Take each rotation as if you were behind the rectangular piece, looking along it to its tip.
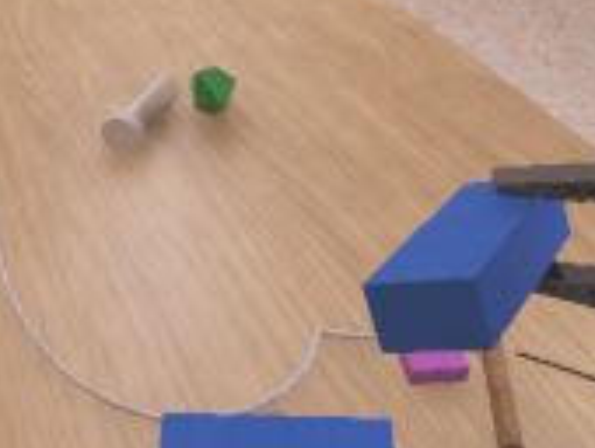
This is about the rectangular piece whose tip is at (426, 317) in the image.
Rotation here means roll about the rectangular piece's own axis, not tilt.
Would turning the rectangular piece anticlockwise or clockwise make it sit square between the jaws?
anticlockwise
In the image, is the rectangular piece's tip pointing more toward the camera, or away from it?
toward
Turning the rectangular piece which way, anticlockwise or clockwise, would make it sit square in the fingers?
anticlockwise
